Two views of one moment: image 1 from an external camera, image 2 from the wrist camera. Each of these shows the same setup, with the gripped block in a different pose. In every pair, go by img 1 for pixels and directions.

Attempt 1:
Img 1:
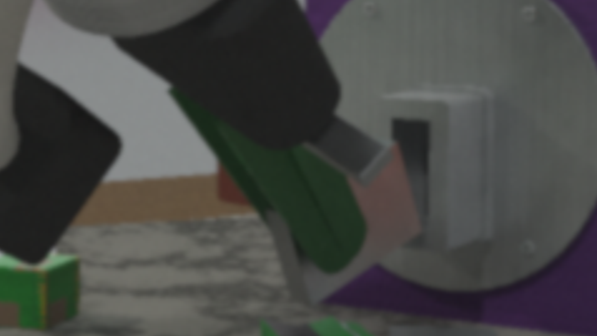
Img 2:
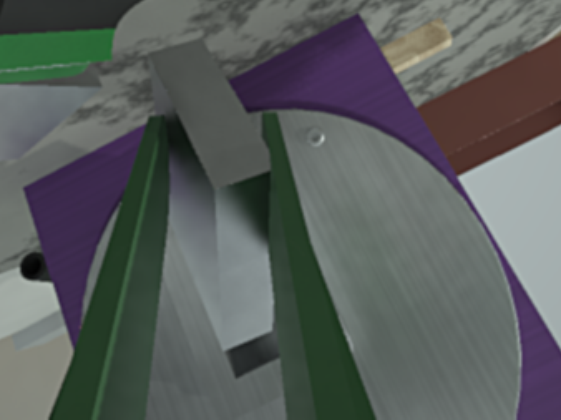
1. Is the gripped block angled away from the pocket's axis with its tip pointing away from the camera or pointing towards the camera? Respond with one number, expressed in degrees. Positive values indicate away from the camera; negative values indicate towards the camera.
-29

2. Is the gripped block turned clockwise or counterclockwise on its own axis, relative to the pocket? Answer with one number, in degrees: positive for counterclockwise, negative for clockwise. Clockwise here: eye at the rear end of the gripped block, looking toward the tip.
2

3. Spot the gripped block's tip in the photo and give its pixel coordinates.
(398, 184)

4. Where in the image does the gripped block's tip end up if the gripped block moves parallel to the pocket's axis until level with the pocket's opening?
(409, 181)

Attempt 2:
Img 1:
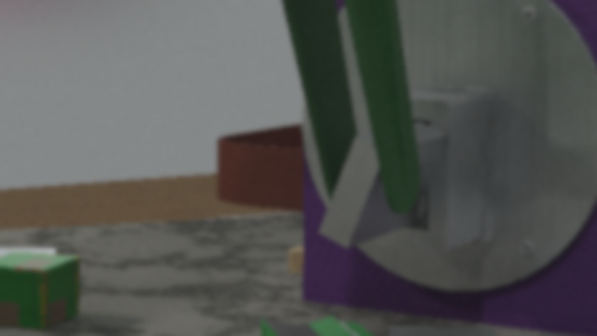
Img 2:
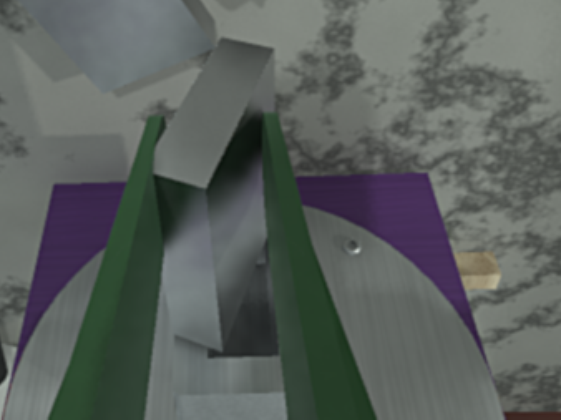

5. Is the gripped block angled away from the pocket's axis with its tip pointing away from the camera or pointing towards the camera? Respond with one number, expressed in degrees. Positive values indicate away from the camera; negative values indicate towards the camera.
1

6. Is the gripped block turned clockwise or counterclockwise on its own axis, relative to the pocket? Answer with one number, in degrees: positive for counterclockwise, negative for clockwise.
-22

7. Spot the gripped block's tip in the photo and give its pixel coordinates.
(415, 173)

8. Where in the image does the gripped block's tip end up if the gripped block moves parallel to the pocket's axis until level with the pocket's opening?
(417, 172)

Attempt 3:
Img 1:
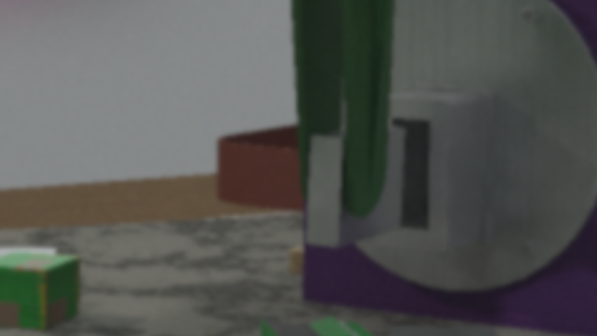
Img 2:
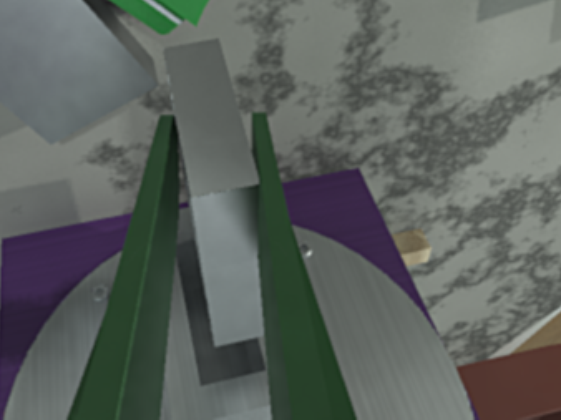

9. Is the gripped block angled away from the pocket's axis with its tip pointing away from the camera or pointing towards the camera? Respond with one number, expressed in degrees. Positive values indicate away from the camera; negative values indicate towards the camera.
3

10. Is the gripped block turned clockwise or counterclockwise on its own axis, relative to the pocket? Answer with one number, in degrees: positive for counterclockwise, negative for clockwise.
-2

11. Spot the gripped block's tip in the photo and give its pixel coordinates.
(387, 176)

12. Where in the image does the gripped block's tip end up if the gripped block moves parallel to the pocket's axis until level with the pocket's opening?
(403, 172)

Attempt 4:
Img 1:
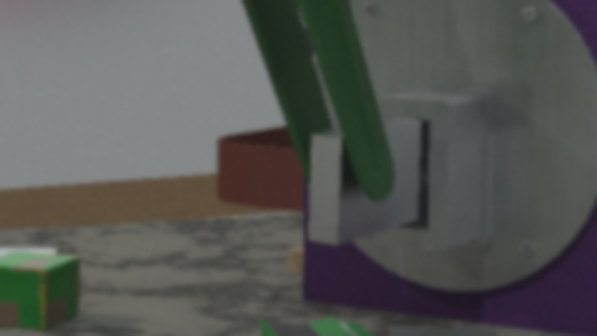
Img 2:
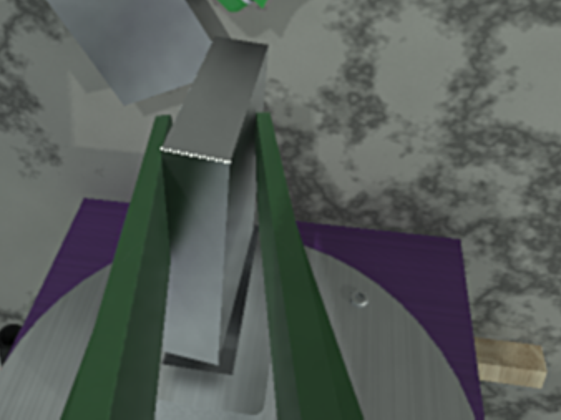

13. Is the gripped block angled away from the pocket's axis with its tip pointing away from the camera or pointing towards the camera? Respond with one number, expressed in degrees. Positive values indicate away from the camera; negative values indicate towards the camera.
-5

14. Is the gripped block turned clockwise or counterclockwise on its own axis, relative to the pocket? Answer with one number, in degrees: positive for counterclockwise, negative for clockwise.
-3

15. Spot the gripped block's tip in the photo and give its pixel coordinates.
(405, 168)

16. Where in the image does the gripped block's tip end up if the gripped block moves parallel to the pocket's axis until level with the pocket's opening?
(410, 166)

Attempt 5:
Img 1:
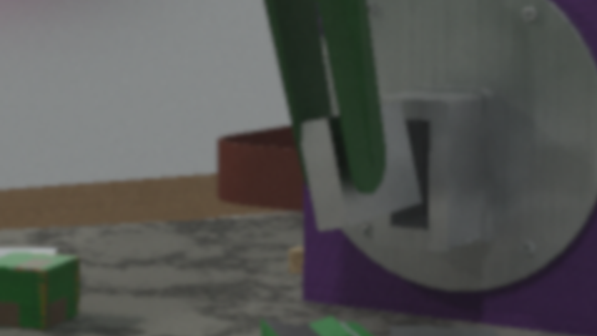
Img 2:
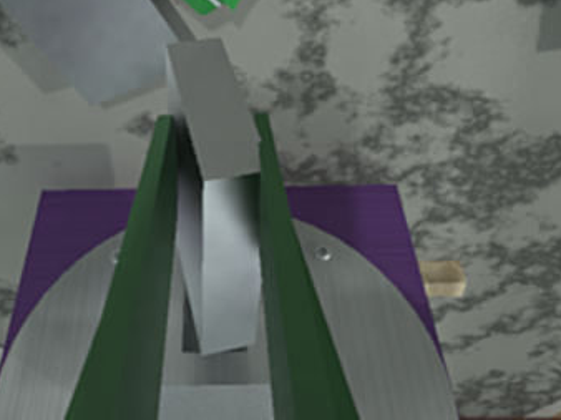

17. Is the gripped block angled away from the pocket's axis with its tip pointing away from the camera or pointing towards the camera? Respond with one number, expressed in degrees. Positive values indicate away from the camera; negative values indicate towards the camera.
-2

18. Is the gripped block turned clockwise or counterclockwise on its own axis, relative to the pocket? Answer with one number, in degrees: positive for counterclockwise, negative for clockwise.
13

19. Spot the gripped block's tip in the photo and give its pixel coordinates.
(396, 154)

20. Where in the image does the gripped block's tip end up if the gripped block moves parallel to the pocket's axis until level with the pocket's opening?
(412, 150)
